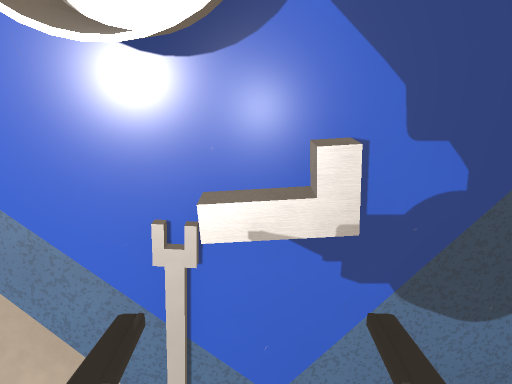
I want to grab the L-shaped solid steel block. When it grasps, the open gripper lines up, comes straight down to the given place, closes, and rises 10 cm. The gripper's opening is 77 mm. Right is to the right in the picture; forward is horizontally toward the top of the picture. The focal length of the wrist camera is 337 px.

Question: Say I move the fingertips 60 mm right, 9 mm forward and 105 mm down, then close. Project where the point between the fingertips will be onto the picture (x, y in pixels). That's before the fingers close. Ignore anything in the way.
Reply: [349, 198]

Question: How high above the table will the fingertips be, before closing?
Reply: 21 mm

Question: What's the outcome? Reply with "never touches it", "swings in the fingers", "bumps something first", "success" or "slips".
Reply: bumps something first
